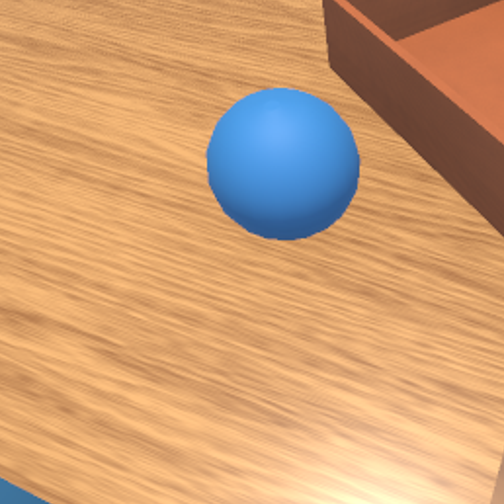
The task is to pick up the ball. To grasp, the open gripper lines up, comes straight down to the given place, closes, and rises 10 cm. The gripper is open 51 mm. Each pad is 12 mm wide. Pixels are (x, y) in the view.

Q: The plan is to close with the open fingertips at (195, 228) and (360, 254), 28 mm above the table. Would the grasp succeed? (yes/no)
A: no
